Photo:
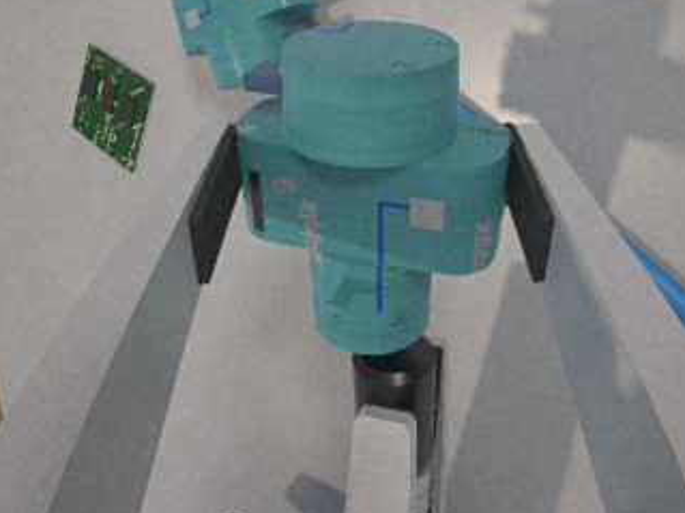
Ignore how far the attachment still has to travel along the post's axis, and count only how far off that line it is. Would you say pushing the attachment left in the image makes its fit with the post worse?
Yes
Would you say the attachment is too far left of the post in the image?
Yes
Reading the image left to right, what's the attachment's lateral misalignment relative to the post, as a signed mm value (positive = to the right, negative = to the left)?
-4.9 mm
